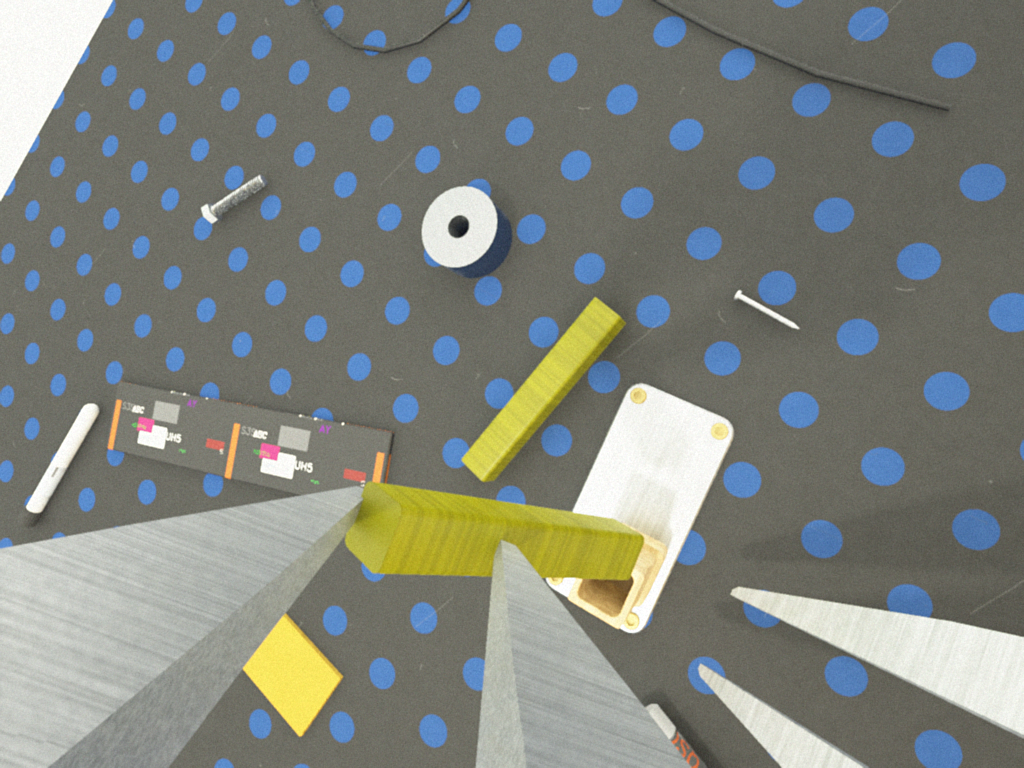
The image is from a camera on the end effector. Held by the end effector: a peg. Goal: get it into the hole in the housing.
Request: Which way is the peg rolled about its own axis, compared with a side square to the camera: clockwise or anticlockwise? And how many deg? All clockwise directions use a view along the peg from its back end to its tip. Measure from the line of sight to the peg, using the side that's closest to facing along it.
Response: Clockwise, 23 degrees
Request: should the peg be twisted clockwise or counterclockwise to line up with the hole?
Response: clockwise
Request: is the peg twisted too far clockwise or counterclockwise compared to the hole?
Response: counterclockwise
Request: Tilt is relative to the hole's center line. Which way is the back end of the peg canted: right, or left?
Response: It's canted left.
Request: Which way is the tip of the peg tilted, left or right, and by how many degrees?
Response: Right, 22 degrees
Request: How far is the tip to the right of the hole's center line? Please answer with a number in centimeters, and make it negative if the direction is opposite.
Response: 0.70
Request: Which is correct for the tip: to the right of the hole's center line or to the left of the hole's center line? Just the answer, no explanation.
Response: Right
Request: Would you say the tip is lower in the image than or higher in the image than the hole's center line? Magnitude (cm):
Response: Higher, 1.46 cm
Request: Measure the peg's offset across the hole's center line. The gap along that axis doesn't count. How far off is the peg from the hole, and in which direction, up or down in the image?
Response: 14.6 mm up
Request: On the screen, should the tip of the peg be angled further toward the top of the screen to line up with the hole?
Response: Yes
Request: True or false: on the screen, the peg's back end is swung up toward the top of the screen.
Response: True
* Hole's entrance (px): (605, 587)
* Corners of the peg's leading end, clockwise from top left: (609, 515), (646, 537), (628, 582), (592, 558)
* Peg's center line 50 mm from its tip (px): (505, 538)
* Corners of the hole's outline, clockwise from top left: (593, 554), (636, 578), (616, 620), (574, 595)
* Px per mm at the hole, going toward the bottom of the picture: 3.2
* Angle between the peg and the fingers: 48 degrees
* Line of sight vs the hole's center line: 17 degrees
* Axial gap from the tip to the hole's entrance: 1.33 cm
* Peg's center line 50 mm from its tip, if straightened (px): (577, 582)
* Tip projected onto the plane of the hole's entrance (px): (626, 541)
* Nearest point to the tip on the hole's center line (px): (596, 596)
